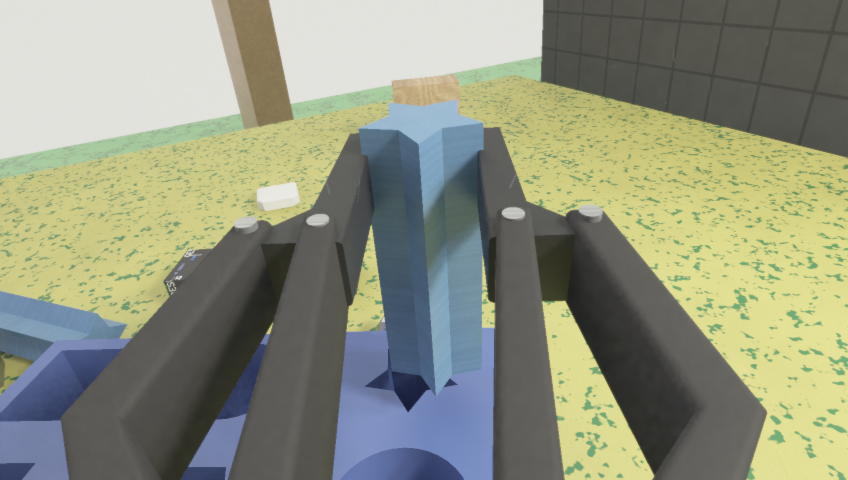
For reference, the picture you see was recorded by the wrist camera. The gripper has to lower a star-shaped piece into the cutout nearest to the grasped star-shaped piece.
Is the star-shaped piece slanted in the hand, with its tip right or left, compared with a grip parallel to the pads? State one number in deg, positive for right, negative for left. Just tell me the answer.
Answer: 0
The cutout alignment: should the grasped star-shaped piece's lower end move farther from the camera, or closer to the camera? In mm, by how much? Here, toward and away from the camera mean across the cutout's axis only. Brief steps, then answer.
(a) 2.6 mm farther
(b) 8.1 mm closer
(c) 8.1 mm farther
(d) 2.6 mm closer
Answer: Tip at (436, 359), cutout at (411, 374)
Gap along the axis ≈ 14.0 mm
Pushed straight in, it lands at (439, 386)
Its miss has a component of 15.3 px closer to the camera
Scale that way ≈ 1.88 px/mm
Offset = 15.3 / 1.88 = 8.1 mm
=> c
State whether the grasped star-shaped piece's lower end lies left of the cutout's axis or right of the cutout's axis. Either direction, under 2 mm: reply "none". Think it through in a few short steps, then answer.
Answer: Tip at (436, 359), cutout at (411, 374)
Gap along the axis ≈ 14.0 mm
Pushed straight in, it lands at (439, 386)
Its miss has a component of 25.8 px right
Scale that way ≈ 2.57 px/mm
Offset = 25.8 / 2.57 = 10.0 mm
=> Right
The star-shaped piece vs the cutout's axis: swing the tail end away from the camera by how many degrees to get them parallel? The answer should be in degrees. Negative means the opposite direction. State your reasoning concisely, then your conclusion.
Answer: Tip at (436, 359)
50 mm back along its center line: (429, 248)
If it were straight, that would be at (426, 241)
The difference has a component of 6.5 px closer to the camera
At about 1.57 px/mm, that's 6.5 / 1.57 = 4.1 mm
Its tail end leans asin(4.1 / 50) = 5° that way, so its tip points farther from the camera
=> 5
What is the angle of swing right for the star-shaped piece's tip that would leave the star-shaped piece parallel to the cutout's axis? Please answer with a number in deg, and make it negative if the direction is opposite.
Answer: 1
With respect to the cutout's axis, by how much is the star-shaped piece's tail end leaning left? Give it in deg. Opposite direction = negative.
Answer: -1
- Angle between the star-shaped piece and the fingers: 90 degrees
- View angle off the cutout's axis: 46 degrees
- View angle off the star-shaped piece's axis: 43 degrees
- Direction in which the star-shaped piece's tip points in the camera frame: [0.06, 0.83, 0.56]
